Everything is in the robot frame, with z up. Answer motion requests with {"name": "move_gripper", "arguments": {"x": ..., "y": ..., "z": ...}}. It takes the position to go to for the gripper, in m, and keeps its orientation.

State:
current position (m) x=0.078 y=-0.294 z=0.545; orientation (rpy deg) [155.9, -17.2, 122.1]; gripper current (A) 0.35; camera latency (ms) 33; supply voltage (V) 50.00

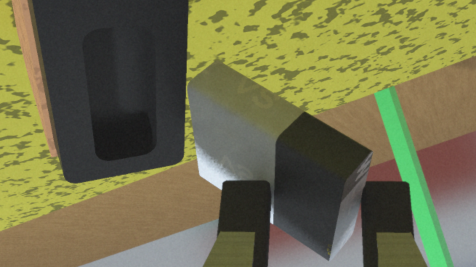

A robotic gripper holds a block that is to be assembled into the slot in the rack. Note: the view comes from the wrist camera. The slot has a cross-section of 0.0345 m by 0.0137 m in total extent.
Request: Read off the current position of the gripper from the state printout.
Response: x=0.078 y=-0.294 z=0.545
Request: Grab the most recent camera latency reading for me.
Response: 33 ms
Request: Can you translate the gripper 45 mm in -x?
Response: {"name": "move_gripper", "arguments": {"x": 0.033, "y": -0.294, "z": 0.545}}
